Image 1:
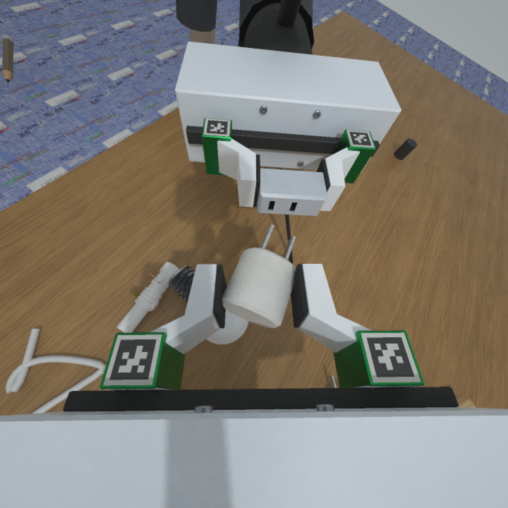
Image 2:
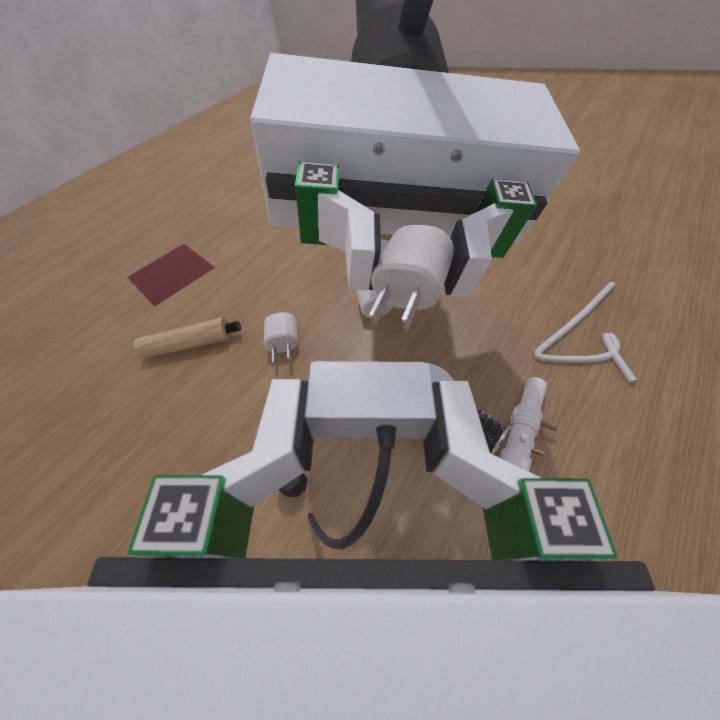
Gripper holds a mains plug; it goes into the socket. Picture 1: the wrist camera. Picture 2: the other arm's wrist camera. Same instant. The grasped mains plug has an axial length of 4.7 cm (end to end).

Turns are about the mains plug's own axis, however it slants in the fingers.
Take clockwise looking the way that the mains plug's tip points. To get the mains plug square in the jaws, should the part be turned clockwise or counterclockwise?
Counterclockwise

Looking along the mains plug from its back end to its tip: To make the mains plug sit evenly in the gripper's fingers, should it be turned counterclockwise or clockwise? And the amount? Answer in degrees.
Counterclockwise, 19°

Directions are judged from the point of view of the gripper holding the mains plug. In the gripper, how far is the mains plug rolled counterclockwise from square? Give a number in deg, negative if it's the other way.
-19

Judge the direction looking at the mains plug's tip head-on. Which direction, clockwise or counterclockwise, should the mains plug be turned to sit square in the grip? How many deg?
Clockwise, 19°

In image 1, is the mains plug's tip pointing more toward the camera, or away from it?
Away
